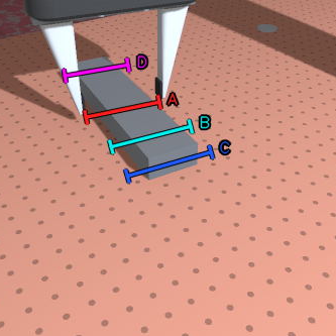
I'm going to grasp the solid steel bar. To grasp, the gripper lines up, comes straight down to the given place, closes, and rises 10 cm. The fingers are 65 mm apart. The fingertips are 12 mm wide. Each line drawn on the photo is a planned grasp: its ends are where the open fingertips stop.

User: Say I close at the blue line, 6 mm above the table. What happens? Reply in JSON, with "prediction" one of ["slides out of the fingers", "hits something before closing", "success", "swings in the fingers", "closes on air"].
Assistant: {"prediction": "swings in the fingers"}
